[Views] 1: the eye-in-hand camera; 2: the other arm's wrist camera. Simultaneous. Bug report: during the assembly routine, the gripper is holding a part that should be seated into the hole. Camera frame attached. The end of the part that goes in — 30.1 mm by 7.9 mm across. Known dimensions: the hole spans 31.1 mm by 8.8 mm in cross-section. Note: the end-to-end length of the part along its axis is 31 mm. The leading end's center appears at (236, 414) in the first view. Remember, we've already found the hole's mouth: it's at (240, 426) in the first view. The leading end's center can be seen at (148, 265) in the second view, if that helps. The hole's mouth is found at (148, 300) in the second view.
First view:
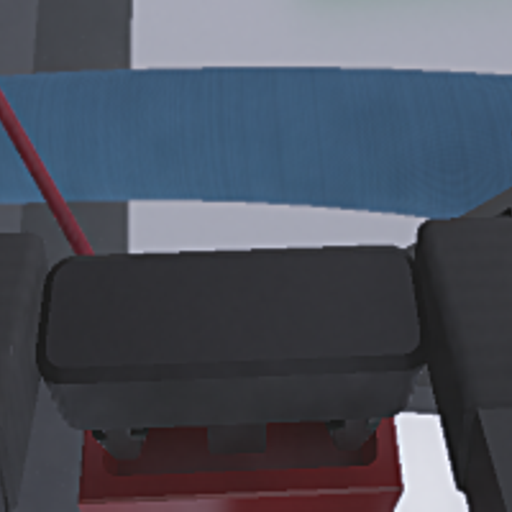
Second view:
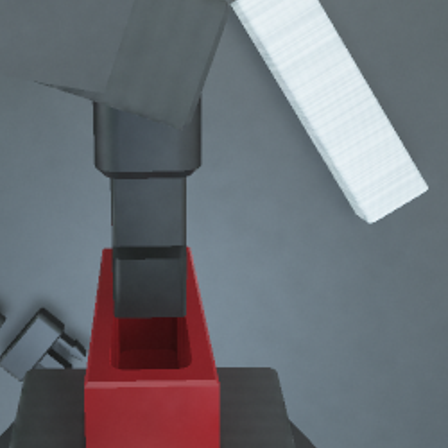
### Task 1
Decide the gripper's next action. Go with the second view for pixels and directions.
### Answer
It's lined up and straight, so slide it straight in.

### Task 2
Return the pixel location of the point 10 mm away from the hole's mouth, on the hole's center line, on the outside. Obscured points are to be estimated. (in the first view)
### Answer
(240, 398)

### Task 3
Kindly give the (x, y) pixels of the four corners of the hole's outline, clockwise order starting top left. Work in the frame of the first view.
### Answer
(107, 388), (370, 378), (380, 465), (101, 476)

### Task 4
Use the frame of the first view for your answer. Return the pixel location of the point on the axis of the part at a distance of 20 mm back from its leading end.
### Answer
(234, 351)

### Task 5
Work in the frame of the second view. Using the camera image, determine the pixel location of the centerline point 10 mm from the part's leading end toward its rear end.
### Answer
(147, 190)

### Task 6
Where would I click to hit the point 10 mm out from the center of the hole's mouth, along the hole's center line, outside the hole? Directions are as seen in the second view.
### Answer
(147, 225)

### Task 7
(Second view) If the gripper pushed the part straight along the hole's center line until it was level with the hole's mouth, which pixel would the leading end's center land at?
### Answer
(148, 298)

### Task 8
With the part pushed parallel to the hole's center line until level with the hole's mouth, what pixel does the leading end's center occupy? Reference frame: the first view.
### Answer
(237, 426)

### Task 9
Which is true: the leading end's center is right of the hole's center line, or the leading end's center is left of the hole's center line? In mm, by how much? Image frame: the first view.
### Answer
0.4 mm left
